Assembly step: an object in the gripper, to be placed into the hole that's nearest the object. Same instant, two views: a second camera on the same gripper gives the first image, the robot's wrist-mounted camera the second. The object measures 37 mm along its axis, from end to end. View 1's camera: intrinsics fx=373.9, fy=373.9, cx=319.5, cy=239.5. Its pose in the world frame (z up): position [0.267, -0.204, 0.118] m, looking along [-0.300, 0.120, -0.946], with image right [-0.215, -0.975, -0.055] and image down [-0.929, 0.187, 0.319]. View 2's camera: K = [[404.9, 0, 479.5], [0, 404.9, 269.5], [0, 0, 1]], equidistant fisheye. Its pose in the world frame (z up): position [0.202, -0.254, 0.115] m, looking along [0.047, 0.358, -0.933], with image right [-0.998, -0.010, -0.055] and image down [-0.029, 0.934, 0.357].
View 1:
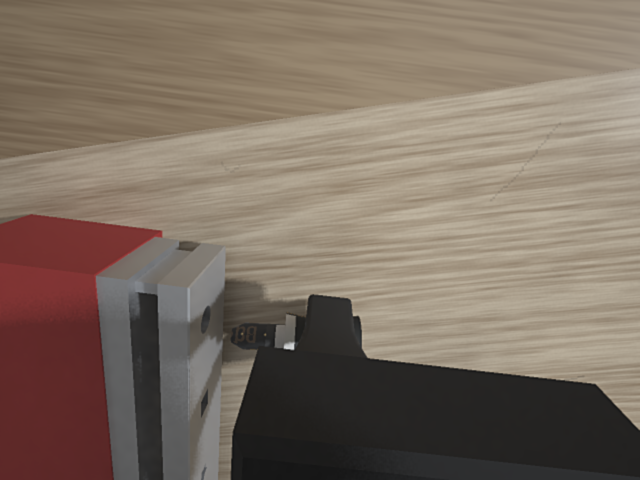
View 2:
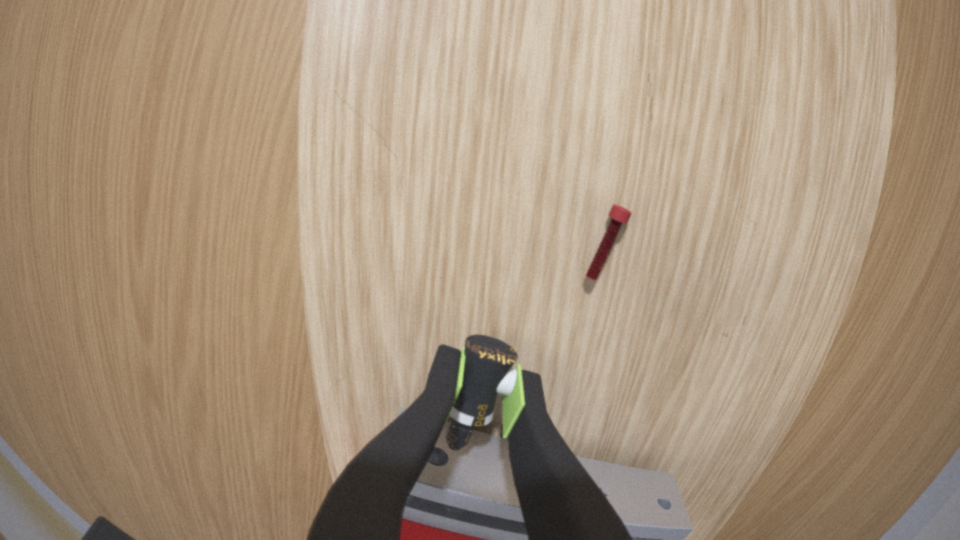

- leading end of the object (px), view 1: (232, 335)
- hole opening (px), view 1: (205, 319)
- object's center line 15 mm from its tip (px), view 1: (283, 337)
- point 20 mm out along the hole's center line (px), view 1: (273, 328)
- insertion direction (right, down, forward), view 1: [-0.99, -0.12, 0.02]
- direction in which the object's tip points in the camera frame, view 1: [-1.00, -0.06, -0.06]
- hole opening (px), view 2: (436, 456)
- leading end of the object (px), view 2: (454, 446)
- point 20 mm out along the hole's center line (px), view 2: (454, 415)
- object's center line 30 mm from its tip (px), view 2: (483, 369)
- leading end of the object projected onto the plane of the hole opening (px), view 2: (446, 461)
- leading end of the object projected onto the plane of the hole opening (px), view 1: (204, 331)
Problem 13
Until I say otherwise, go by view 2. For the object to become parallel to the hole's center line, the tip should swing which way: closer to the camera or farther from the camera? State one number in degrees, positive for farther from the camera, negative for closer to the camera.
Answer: 5
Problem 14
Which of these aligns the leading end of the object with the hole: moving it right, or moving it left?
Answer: left
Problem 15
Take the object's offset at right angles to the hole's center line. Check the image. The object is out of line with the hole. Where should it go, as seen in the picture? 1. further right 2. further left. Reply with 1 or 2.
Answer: 2
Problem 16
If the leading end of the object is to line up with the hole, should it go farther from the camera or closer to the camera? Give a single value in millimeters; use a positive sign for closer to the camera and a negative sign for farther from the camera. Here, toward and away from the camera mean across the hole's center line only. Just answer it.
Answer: 0
